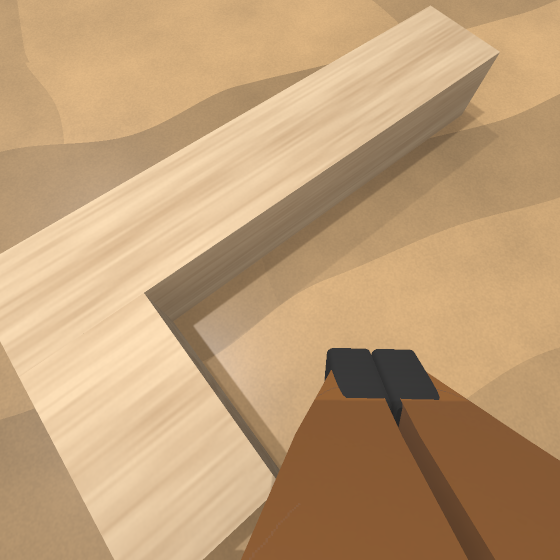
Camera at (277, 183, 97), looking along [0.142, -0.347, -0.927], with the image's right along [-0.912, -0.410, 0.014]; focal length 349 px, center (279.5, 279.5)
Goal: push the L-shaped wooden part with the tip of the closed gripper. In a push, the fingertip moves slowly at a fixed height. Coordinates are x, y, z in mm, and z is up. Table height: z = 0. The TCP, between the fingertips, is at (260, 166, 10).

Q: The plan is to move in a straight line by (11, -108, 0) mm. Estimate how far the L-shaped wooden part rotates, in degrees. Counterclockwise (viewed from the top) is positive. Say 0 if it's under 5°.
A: 11

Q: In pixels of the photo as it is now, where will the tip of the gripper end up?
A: (434, 80)

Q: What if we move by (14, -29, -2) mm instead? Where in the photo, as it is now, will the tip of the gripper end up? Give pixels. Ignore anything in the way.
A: (349, 265)

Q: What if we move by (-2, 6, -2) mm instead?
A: (362, 411)

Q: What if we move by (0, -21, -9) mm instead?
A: (381, 317)
